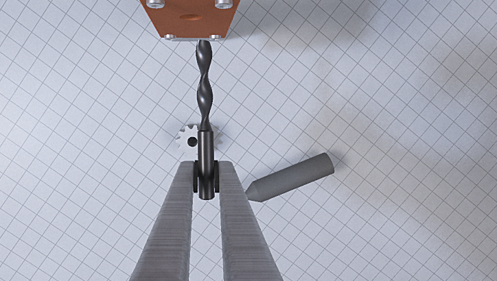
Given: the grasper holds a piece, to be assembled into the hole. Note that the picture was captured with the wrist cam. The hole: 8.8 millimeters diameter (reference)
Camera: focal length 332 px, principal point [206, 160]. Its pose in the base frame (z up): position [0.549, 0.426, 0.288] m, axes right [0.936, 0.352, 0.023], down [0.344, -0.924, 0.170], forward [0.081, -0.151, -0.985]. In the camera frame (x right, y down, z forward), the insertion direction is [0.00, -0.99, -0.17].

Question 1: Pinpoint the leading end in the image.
[203, 41]
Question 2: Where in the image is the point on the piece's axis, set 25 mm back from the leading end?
[205, 104]
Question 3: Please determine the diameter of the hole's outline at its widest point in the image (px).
23
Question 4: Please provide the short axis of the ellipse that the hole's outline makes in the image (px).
6
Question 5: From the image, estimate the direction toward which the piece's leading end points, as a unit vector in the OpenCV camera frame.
[-0.02, -0.99, -0.12]
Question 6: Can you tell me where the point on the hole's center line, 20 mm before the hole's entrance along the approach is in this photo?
[191, 71]
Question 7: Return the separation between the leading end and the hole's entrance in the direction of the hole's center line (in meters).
0.0081
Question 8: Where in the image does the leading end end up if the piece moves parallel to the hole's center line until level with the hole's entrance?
[203, 19]
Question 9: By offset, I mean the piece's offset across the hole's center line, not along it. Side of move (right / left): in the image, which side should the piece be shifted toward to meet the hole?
Left
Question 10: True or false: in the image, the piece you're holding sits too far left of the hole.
False
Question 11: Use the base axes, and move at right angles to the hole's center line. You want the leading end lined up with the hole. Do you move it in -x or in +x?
-x
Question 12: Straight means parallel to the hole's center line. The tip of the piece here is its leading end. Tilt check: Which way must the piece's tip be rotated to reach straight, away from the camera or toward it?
The tip must be rotated 3° toward the camera.
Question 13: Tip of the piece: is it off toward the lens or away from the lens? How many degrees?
Away from the lens, 3°
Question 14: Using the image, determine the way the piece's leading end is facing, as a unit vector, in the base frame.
[-0.37, 0.93, -0.05]
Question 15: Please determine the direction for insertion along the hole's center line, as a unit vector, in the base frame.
[-0.35, 0.94, 0.00]
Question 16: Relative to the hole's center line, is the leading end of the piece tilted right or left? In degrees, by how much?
1° left
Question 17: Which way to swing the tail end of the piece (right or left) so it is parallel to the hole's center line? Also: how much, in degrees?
1° left
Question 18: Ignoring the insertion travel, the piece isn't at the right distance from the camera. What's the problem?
It's too far from the camera.
